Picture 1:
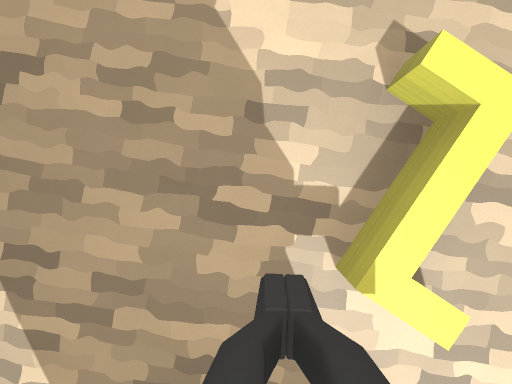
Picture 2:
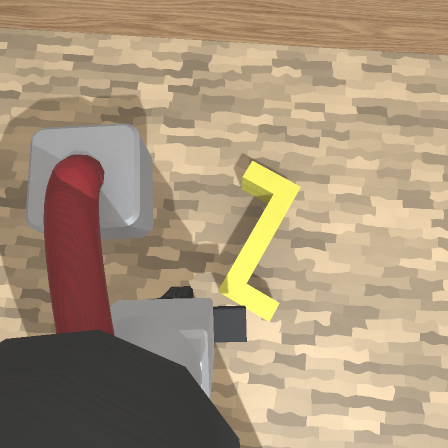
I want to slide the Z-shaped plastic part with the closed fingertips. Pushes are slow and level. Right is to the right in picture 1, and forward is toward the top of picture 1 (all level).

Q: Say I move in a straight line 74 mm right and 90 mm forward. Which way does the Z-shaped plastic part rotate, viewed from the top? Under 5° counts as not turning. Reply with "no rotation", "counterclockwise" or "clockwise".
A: clockwise

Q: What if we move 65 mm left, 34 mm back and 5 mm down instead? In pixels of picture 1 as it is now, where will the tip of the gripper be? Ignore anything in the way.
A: (126, 371)
